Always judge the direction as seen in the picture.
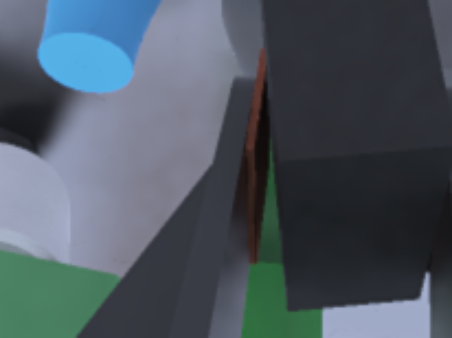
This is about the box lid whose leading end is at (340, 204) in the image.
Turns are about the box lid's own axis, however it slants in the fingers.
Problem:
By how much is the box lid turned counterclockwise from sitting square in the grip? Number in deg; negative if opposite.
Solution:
9

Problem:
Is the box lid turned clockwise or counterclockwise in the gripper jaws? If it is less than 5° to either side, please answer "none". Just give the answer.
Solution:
Counterclockwise
